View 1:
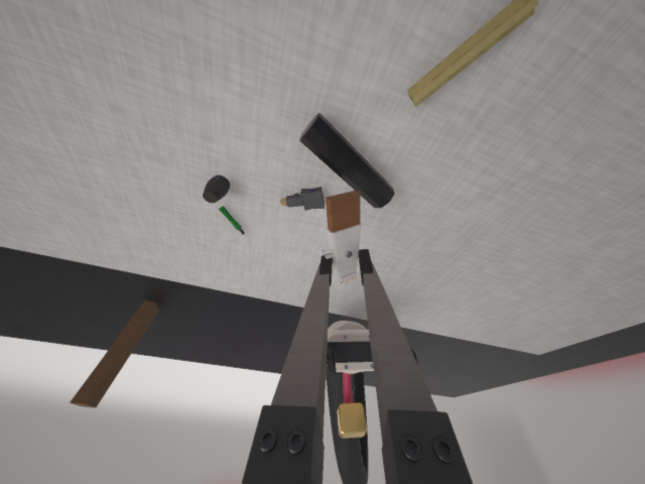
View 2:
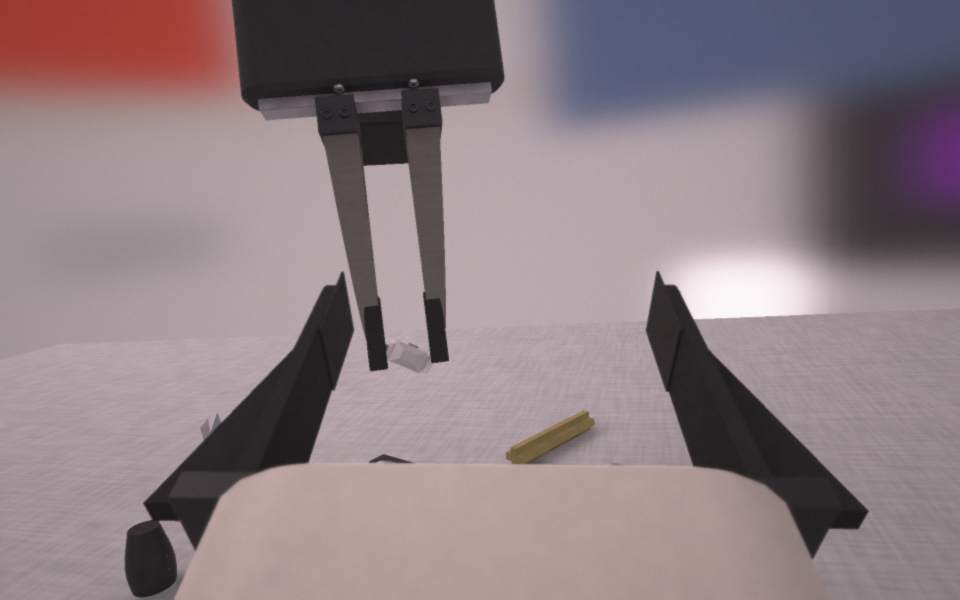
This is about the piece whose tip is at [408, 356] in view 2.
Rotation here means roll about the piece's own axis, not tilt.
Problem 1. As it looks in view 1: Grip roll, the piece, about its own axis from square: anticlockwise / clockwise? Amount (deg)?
30 deg anticlockwise
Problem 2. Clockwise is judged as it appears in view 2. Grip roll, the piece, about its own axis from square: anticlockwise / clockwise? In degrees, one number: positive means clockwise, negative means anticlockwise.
+30
